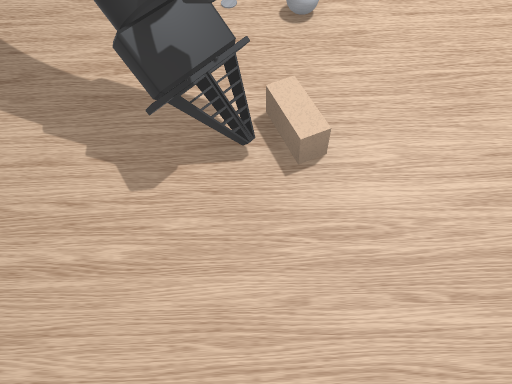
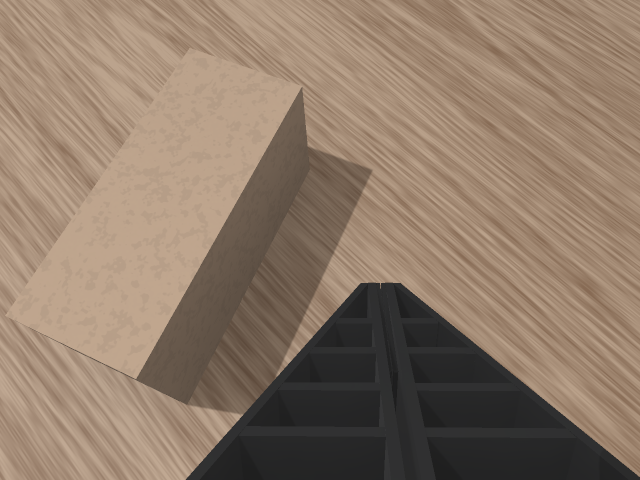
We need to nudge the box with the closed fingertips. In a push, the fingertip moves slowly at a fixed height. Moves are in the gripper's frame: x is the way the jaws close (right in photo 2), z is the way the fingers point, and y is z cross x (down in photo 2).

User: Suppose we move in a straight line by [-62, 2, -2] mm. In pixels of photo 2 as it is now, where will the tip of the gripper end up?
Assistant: [123, 318]

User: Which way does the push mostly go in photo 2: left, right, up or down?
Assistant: left

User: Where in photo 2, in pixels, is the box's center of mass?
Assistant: [188, 227]

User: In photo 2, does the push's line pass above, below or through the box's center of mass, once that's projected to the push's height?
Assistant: Below it

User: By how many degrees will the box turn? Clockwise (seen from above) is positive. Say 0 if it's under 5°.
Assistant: 33

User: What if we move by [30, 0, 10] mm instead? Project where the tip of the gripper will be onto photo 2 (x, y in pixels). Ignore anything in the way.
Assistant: [493, 284]
